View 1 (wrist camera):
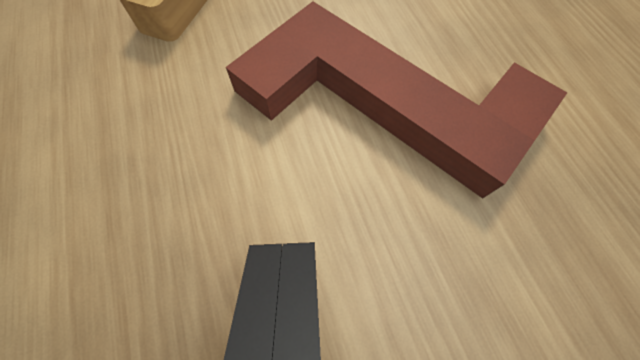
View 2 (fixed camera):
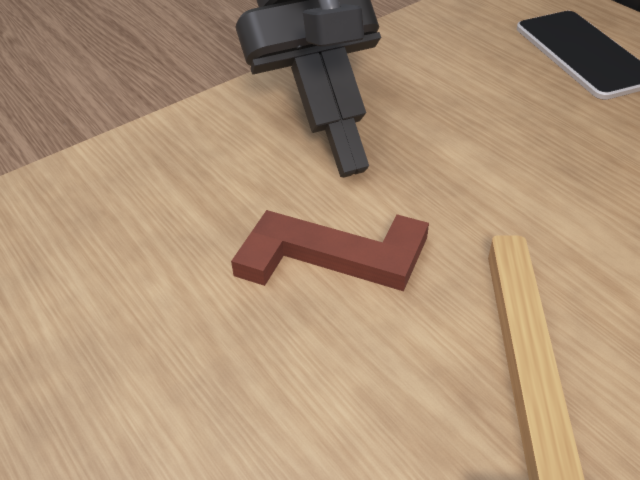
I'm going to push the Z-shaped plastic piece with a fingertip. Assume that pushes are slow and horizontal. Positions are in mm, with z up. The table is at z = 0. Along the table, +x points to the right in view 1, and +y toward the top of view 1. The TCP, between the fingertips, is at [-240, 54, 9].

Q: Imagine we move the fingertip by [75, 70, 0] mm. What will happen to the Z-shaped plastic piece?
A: It slides, and turns counterclockwise by about 25° (seen from above).
